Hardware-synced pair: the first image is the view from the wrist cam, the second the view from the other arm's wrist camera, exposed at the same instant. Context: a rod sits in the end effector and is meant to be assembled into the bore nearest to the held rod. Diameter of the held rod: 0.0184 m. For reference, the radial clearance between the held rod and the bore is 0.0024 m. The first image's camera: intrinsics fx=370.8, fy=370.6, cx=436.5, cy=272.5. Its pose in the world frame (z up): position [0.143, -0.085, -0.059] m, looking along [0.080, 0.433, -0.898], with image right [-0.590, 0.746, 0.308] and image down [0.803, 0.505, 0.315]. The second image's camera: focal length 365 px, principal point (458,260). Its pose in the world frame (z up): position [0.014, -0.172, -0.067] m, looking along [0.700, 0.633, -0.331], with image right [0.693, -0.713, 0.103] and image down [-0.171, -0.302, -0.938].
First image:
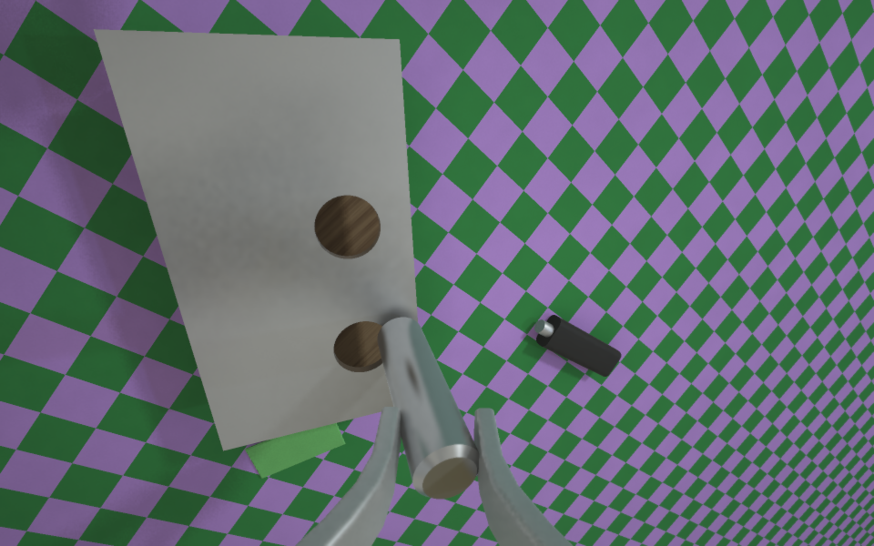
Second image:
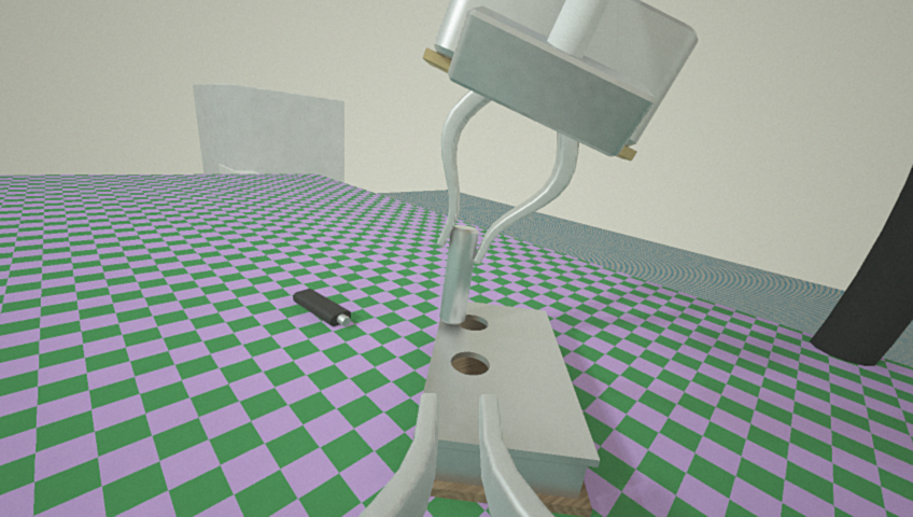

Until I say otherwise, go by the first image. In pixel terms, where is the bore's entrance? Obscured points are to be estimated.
(363,347)
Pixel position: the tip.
(399,334)
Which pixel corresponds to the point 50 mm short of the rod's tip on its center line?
(432,428)
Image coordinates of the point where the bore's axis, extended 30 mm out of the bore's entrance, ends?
(375,392)
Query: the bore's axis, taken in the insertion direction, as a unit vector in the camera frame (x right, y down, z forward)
[-0.31, -0.32, 0.90]
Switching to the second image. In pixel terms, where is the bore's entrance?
(472,322)
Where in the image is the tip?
(451,320)
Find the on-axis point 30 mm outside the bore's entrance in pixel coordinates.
(477,284)
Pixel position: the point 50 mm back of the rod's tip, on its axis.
(461,251)
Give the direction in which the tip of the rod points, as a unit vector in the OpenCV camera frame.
[-0.14, 0.96, 0.25]
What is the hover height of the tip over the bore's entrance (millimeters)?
2.0 mm
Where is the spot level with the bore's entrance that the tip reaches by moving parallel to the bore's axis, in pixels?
(451,322)
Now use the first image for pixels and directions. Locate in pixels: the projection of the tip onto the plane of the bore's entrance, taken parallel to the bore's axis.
(398,332)
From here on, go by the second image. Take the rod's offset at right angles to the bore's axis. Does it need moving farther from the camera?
Yes.
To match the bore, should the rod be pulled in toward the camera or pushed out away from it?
Pushed out
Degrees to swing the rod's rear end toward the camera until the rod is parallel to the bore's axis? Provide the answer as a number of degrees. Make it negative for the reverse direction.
5
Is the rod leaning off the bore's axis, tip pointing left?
yes
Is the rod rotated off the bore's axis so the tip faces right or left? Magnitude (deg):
left, 2 deg
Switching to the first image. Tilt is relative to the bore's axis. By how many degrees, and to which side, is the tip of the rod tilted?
3° to the right
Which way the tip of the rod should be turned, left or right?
It should be turned to the left.
